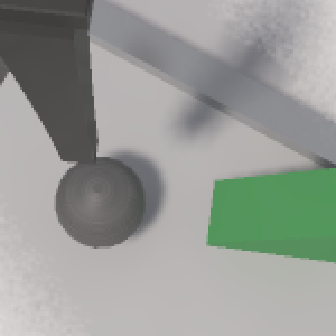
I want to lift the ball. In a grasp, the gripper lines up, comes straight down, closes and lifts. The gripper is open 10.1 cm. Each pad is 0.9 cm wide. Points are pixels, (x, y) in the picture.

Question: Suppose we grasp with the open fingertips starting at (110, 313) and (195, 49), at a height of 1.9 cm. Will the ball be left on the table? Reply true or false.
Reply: true
